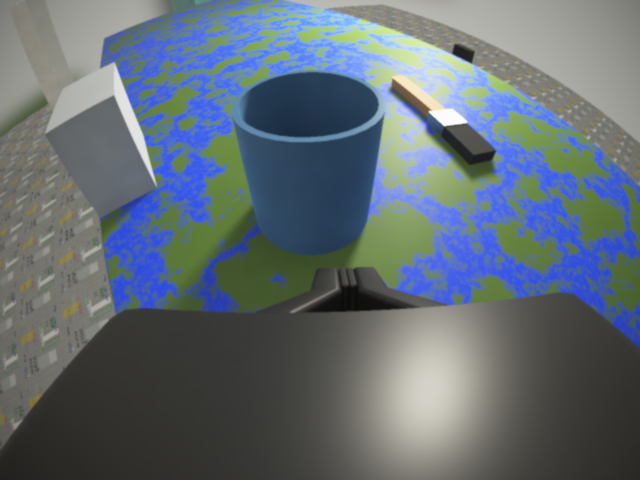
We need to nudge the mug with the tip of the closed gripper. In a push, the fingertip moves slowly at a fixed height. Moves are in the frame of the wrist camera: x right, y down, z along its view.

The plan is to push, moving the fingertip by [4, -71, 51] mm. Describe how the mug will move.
It slides, and turns counterclockwise by about 10° (seen from above).
